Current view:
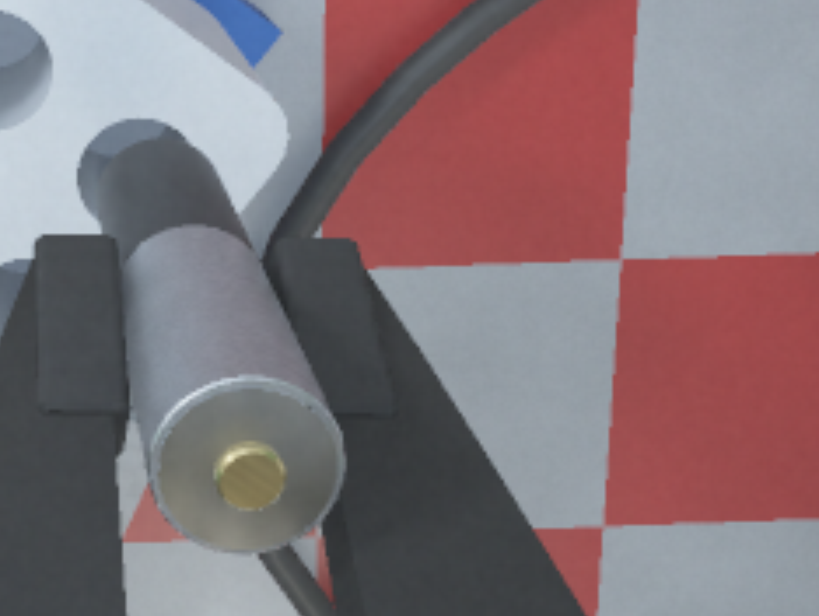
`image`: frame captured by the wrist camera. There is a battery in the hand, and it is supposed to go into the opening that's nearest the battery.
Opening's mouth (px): (138, 177)
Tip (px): (158, 196)
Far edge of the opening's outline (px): (156, 232)
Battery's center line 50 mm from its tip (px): (248, 470)
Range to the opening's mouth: 14.9 cm
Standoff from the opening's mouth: 11.8 mm
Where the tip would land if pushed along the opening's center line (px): (146, 159)
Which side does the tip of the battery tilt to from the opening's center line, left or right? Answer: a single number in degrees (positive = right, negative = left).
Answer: 0
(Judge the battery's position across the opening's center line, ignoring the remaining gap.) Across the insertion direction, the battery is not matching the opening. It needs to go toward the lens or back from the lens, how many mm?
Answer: Back from the lens, 1.9 mm.
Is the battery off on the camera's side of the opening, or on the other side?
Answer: the camera's side
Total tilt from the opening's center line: 0 degrees
